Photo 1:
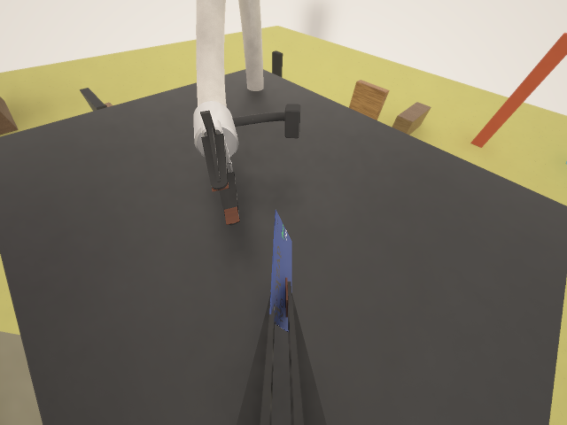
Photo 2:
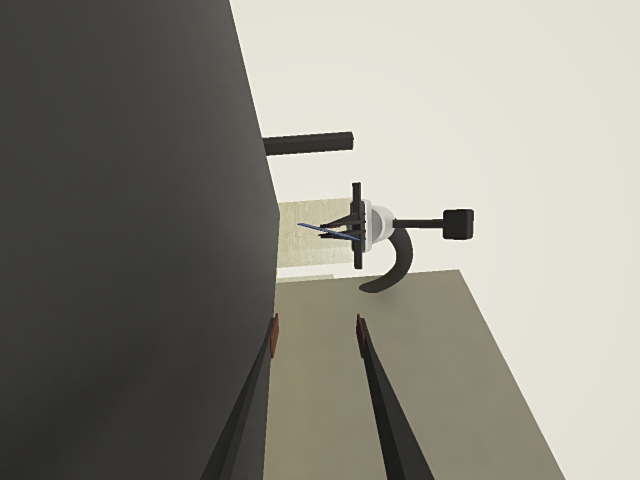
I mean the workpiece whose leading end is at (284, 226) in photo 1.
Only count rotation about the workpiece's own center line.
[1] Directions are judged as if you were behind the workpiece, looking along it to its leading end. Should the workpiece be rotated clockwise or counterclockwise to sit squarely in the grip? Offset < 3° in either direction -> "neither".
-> Clockwise
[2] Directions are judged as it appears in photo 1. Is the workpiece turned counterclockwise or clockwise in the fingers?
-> Counterclockwise
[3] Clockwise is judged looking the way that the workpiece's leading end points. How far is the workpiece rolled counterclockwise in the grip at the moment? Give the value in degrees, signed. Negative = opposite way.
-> 17
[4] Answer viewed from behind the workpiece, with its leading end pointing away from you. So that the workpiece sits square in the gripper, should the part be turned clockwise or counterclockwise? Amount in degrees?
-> Clockwise, 17°
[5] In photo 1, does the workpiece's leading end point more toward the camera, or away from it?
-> Away
